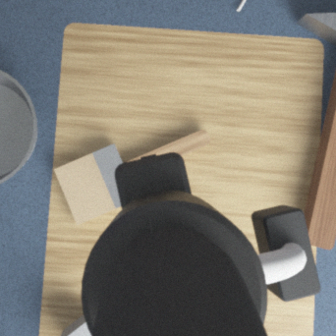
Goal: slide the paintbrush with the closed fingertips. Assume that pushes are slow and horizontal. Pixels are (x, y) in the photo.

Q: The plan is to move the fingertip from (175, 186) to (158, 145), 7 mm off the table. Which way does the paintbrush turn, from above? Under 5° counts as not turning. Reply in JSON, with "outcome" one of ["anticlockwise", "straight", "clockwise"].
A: {"outcome": "anticlockwise"}
